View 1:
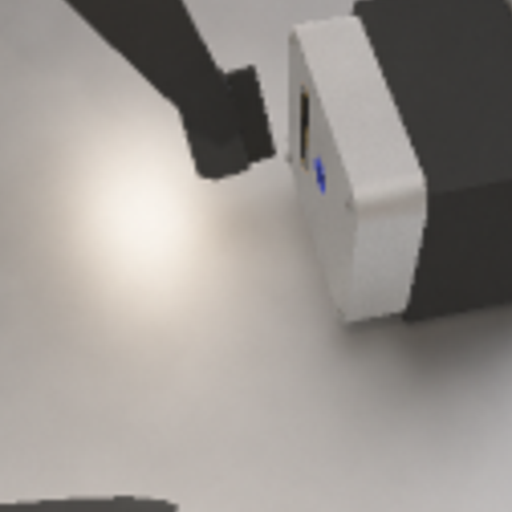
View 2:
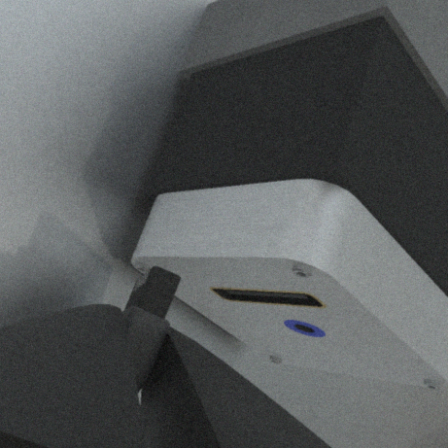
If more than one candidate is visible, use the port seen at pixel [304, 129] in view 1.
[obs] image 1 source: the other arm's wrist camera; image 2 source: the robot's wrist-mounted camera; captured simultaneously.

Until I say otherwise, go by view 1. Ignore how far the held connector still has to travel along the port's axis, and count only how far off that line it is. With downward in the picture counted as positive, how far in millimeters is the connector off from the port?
-8.2 mm

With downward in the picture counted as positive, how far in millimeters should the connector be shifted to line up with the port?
+8.2 mm

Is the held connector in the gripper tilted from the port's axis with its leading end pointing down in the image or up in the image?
up

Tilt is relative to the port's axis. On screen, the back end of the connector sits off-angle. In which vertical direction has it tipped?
Down

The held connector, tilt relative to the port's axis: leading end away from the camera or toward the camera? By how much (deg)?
toward, 2°

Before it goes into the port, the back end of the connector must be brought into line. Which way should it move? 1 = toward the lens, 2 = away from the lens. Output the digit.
1

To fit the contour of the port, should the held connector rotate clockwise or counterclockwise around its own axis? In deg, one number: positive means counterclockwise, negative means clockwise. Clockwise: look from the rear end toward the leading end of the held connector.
-33

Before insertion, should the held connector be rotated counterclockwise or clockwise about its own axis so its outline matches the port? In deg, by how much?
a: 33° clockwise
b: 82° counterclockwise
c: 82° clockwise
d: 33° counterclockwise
a

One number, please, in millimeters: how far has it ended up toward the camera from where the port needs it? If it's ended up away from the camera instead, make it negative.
-27.9 mm

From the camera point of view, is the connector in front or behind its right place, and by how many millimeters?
Behind, 27.9 mm

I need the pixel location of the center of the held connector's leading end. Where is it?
(265, 111)

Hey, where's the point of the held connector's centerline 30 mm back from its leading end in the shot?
(185, 134)

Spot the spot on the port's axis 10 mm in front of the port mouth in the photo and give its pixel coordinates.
(275, 134)

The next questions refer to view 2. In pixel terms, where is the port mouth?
(264, 297)

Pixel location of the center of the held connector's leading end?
(157, 279)

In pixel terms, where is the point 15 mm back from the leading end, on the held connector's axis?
(135, 332)

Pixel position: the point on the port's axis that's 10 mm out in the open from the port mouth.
(253, 331)

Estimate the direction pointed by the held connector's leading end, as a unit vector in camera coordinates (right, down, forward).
[0.39, -0.89, 0.24]

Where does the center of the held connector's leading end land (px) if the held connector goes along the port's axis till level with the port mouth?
(167, 252)

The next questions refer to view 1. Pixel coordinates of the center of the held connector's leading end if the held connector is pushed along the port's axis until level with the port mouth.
(286, 107)
